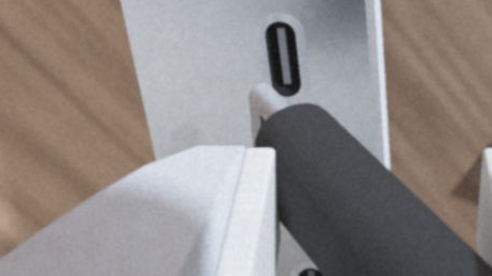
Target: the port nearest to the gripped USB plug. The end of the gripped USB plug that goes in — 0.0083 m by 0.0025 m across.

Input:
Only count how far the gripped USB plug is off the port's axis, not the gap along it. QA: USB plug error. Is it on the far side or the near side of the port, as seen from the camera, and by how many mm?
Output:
Far side, 1.0 mm
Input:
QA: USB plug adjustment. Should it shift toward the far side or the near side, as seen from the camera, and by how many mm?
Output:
Near side, 1.0 mm
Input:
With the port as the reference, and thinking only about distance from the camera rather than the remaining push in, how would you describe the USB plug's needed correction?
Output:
Closer to the camera
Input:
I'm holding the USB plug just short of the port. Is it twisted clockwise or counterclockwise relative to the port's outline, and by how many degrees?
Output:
Clockwise, 3.3 degrees.
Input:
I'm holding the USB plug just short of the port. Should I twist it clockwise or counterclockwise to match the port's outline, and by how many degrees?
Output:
Counterclockwise, 3.3 degrees.
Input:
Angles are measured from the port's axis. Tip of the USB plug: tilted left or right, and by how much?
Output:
Left by 29.0°
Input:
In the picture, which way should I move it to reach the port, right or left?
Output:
right
